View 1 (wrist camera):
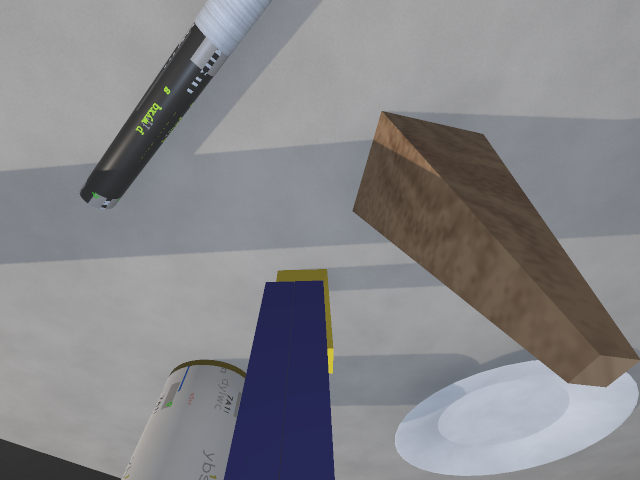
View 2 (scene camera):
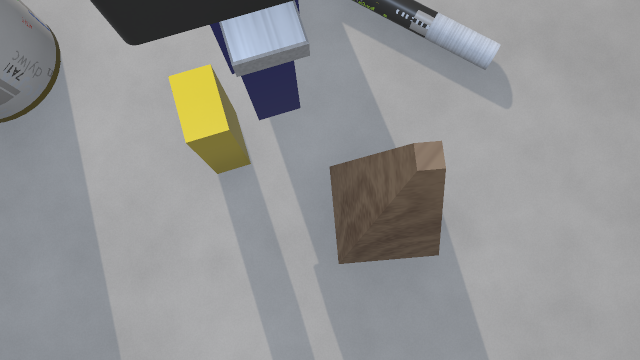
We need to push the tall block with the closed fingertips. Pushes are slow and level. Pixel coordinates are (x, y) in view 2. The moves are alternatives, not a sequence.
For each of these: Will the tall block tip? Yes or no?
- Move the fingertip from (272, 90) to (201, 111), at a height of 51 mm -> Yes
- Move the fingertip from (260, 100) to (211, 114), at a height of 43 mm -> Yes
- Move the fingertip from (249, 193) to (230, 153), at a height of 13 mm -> No
